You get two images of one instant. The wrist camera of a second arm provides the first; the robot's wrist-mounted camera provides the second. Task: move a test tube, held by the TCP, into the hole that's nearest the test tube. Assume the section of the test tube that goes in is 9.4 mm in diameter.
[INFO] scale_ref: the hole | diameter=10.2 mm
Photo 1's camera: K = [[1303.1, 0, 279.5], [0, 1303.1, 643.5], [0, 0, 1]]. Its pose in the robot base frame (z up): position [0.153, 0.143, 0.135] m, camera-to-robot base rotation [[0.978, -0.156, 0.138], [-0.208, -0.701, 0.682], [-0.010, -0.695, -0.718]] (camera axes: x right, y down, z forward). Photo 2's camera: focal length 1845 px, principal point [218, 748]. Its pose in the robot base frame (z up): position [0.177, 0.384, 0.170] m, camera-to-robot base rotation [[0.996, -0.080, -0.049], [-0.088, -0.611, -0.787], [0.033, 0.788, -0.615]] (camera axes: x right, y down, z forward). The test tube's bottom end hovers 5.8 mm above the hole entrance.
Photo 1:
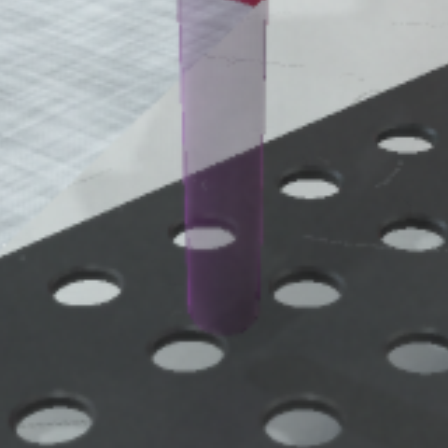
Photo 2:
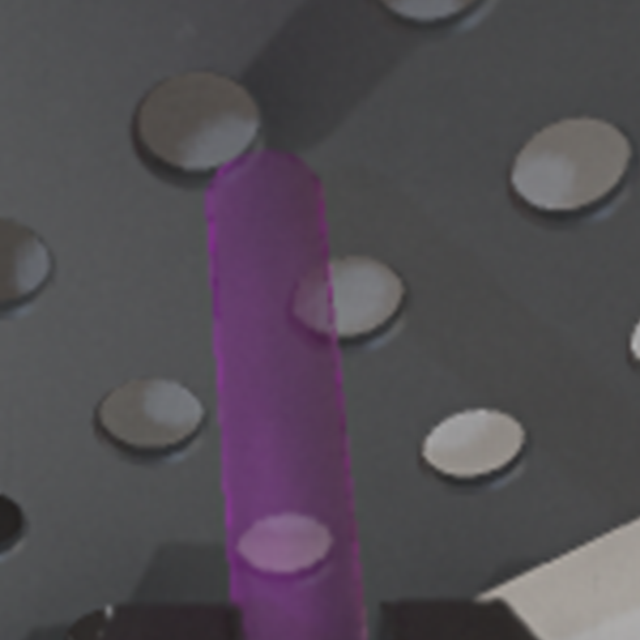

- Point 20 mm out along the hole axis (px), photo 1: [177, 210]
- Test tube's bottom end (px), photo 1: [224, 313]
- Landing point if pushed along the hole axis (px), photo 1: [225, 350]
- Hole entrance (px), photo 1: [187, 347]
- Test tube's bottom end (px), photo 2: [263, 188]
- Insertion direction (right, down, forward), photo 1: [0.01, 0.70, 0.72]
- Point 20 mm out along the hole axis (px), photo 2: [205, 285]
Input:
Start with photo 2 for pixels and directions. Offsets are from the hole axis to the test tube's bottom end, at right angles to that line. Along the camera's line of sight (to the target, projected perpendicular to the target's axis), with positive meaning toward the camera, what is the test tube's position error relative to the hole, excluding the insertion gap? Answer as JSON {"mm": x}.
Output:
{"mm": -1.8}
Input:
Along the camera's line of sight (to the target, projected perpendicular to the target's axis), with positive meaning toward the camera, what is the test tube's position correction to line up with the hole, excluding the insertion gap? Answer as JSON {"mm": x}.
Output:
{"mm": 1.8}
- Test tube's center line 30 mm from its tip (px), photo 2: [288, 494]
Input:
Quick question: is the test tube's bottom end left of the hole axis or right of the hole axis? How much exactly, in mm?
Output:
Right, 5.0 mm
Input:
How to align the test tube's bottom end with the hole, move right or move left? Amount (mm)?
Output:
Left, 5.0 mm
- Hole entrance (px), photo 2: [198, 131]
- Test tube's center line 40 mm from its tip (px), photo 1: [222, 31]
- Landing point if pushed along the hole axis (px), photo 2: [260, 146]
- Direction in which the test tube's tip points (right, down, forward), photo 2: [-0.05, -0.89, 0.45]
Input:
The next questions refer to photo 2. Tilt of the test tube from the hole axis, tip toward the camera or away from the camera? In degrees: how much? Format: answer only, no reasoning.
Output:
Toward, 11°
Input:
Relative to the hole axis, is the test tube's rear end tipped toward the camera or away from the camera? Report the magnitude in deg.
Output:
Away, 11°
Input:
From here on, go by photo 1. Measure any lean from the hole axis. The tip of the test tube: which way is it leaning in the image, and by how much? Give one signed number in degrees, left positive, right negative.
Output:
2°
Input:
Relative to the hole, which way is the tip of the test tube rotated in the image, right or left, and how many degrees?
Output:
Left, 2 degrees
